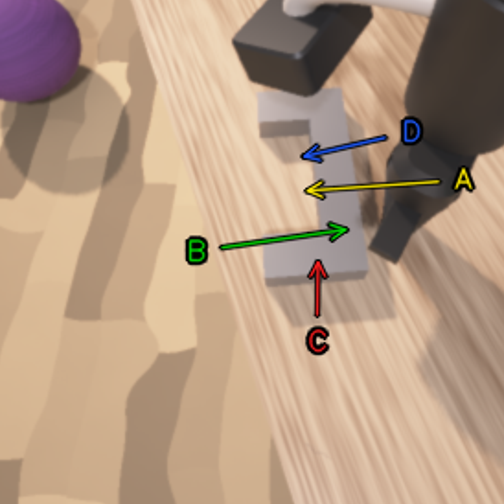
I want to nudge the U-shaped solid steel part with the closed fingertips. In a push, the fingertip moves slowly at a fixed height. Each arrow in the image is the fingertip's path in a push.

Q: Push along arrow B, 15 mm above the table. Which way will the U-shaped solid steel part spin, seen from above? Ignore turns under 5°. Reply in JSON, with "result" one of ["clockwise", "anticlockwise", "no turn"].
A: {"result": "anticlockwise"}
